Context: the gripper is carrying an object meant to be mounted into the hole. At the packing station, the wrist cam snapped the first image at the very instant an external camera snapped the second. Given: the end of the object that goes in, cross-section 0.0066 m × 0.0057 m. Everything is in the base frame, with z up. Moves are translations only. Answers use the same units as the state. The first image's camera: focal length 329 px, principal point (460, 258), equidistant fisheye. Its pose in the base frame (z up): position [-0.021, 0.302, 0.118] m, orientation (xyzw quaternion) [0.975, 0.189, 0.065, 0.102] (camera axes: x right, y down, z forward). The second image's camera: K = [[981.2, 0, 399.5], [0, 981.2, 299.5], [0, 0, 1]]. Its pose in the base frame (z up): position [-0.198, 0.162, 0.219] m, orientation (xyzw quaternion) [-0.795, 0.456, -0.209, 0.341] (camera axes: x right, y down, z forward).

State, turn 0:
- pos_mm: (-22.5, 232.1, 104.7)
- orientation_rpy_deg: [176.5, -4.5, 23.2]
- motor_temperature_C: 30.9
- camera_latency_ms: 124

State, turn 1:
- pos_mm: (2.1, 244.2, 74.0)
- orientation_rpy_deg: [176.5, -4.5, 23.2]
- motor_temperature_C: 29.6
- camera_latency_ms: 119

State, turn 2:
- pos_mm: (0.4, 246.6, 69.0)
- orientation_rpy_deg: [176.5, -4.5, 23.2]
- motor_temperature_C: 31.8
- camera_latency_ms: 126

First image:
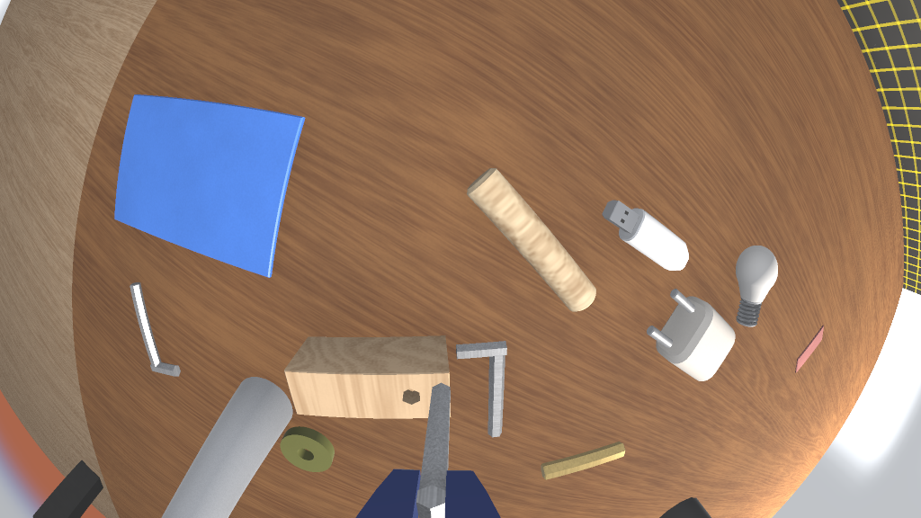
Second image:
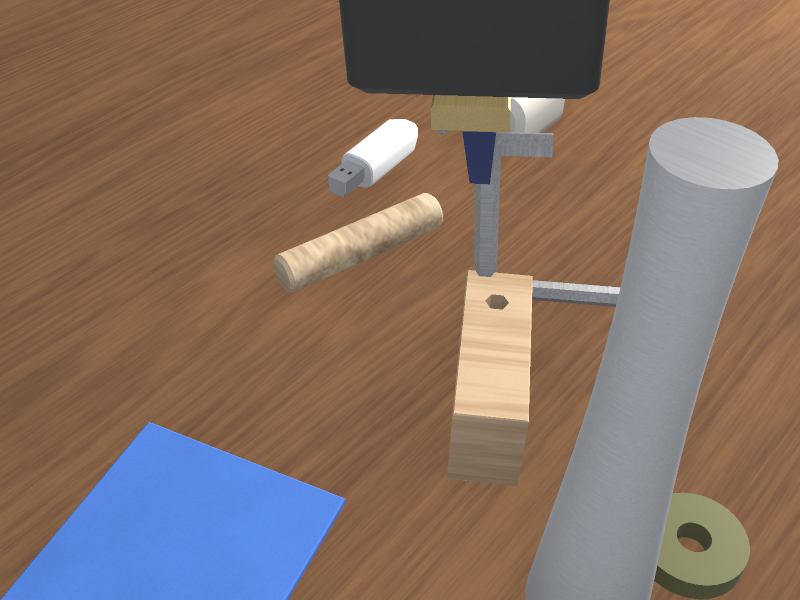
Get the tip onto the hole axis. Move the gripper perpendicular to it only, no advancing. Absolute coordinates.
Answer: (-7.5, 238.8, 69.0)

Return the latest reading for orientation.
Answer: [176.5, -4.5, 23.2]

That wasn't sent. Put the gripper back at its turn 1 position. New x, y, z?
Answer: (2.1, 244.2, 74.0)

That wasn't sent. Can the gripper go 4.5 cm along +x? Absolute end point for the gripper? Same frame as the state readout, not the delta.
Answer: (45.4, 246.6, 69.0)
